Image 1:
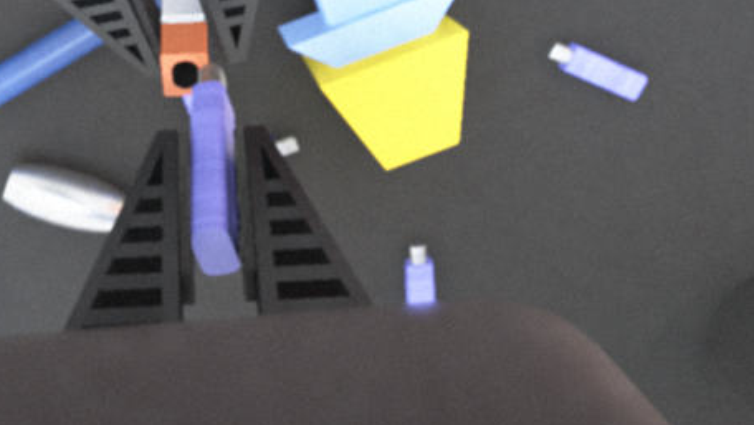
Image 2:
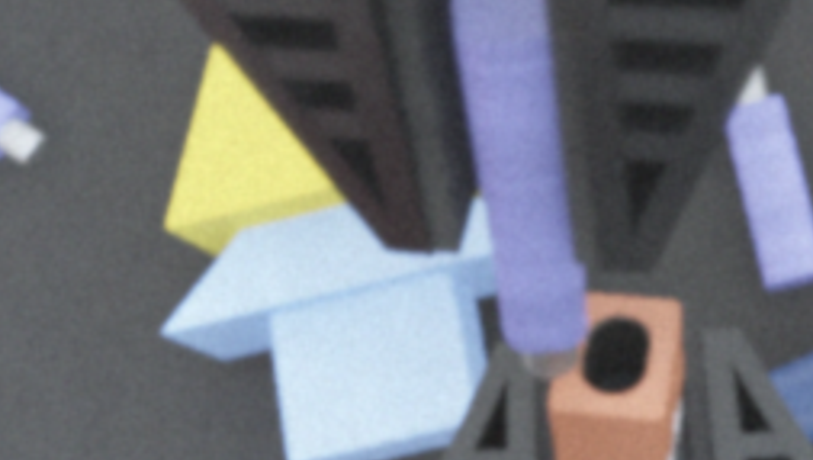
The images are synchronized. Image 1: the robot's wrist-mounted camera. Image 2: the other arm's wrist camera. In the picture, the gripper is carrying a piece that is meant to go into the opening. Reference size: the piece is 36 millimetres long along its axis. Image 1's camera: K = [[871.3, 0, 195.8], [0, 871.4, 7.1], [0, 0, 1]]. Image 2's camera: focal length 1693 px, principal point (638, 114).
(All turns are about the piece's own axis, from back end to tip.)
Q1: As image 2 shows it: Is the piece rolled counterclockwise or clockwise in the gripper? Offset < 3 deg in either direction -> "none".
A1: Counterclockwise
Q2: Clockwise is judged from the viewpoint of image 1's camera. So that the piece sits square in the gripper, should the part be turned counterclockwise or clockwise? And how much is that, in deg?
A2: 13 deg clockwise
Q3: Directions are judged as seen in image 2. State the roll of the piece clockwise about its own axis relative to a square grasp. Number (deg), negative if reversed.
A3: -13
